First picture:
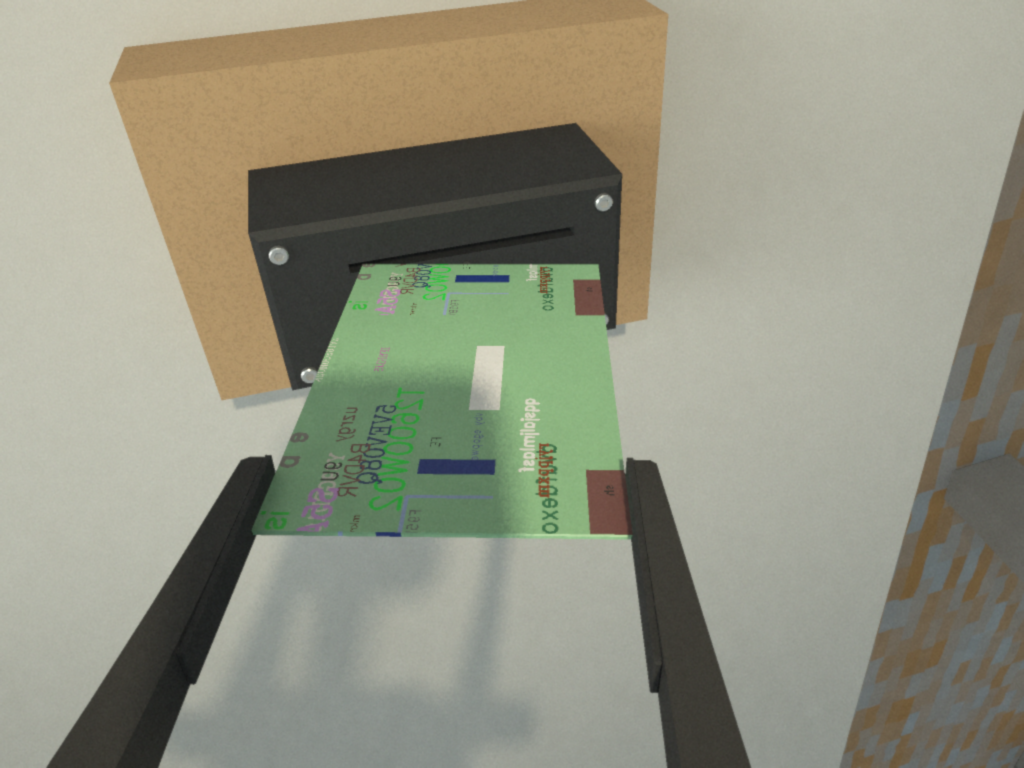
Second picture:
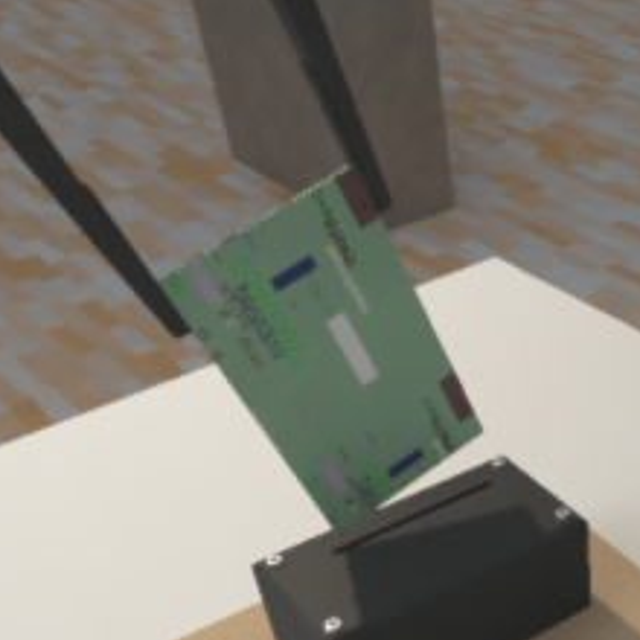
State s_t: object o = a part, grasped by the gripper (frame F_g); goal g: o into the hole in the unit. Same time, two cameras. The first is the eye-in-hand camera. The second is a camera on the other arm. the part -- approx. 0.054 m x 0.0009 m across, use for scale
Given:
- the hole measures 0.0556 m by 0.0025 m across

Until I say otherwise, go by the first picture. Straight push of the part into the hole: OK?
Not yet. Swing the part's tail end 14° right and 9° farther from the camera, pivoting on its tip. Turn it 2° counterclockwise, as seen from its tail end. Shift the part 1.7 mm left and 0.9 mm farther from the camera. Then push it straight in.
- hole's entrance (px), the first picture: (464, 249)
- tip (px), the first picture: (480, 265)
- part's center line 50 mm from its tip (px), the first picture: (461, 390)
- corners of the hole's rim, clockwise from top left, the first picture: (348, 264), (574, 226), (574, 235), (350, 273)
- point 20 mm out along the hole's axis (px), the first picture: (483, 291)
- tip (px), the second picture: (412, 482)
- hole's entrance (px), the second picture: (416, 516)
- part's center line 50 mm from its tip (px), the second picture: (331, 346)
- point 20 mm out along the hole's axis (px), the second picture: (406, 461)
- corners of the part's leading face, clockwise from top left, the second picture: (340, 532), (479, 433), (481, 434), (342, 533)
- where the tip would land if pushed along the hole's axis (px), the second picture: (417, 512)
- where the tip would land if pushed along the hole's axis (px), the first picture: (469, 243)
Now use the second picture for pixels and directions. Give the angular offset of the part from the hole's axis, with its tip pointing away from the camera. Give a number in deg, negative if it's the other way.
3
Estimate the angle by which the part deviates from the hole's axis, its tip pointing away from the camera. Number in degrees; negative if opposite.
3
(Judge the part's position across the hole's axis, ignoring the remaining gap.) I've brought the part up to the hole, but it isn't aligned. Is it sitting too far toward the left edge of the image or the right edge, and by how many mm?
The right edge, 0.7 mm
